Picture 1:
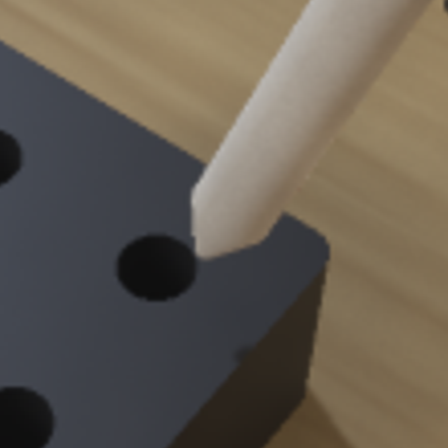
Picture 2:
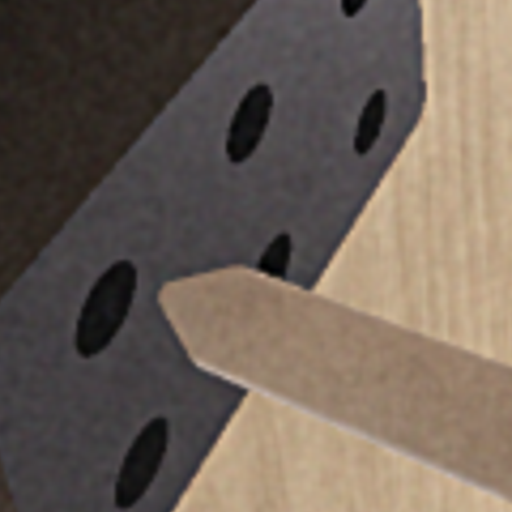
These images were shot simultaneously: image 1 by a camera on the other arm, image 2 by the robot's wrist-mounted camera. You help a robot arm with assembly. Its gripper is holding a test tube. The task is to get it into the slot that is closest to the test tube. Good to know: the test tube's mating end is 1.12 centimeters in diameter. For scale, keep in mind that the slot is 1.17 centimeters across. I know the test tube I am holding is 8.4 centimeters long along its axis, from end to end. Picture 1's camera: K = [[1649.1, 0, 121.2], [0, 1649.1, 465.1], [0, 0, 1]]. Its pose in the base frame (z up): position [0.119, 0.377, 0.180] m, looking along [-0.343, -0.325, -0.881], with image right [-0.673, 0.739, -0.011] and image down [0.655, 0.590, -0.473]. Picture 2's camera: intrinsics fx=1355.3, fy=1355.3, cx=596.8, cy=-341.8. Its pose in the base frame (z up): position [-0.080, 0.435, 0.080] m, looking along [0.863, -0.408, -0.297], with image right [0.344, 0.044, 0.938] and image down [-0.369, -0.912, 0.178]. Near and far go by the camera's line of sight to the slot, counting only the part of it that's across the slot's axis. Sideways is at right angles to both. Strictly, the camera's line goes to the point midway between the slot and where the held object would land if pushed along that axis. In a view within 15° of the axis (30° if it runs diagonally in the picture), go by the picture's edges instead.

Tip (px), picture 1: x=205, y=250
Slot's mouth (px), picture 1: x=156, y=267
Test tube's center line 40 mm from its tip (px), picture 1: x=327, y=65
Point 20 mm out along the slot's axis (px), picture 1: x=157, y=179
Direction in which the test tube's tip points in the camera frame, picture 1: [-0.31, 0.42, 0.85]
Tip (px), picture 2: x=168, y=294
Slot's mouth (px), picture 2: x=106, y=307
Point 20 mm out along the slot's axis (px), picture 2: x=243, y=360
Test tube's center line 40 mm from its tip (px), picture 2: x=420, y=396
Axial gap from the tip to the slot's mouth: 11 mm
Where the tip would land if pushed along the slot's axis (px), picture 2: x=95, y=266
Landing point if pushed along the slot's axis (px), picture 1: x=202, y=294

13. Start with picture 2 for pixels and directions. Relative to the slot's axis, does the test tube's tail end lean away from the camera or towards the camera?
Towards

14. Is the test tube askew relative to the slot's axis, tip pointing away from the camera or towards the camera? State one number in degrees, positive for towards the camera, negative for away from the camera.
-19

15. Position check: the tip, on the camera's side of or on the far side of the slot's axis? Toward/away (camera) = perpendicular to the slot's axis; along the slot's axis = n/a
Camera's side

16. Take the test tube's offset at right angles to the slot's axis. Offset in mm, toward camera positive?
7 mm
